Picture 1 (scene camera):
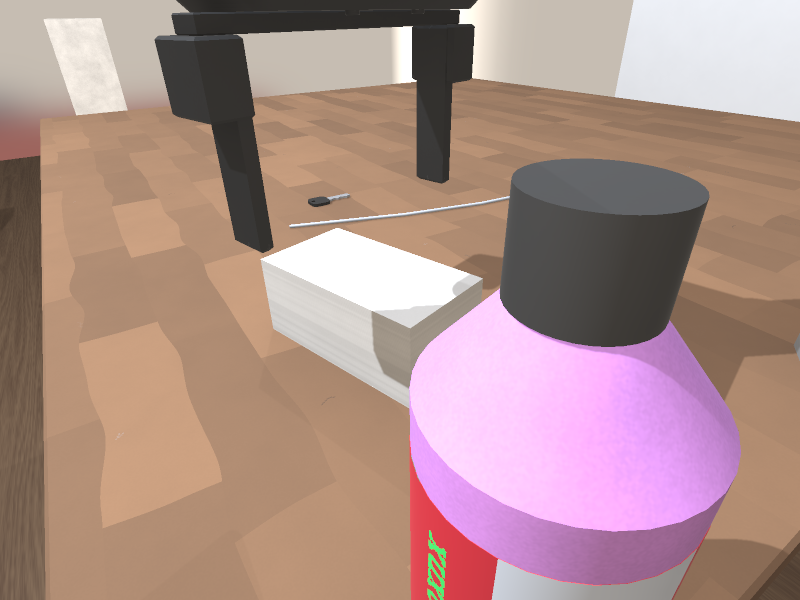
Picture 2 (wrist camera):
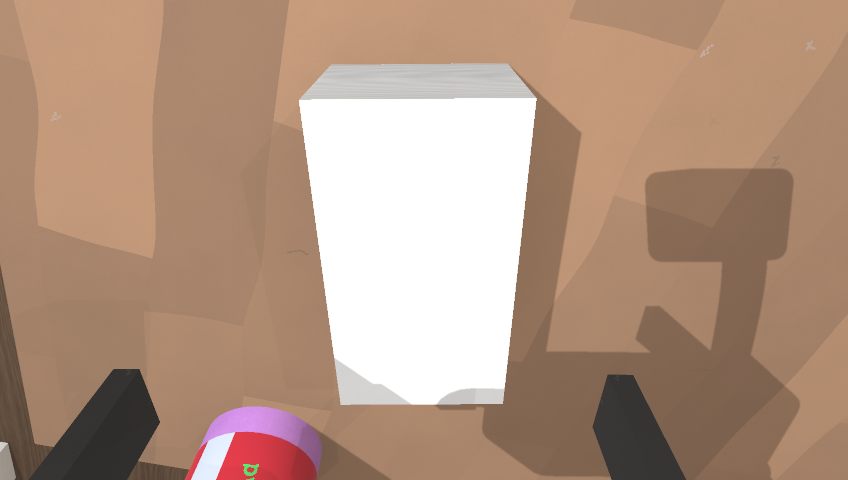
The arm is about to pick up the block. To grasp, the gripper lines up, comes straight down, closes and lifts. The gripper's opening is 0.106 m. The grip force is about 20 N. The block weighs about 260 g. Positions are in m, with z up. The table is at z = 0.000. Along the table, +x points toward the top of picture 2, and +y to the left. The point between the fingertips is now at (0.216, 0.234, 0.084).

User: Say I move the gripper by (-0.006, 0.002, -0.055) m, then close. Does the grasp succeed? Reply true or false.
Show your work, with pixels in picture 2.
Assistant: Open fingertips: (231, 279) and (539, 283)
Their height above the table: 0.029 m
Way in: clear.
The fingers overlap it by 0.017 m from their tips.
Width at the pads: 0.058 m
Once gripped, the pads press on it head-on.
Weight: about 260 g
Center of mass: (420, 241), 0.013 m horizontally from the middle of where it's gripped
The pads can hold that.
Answer: true
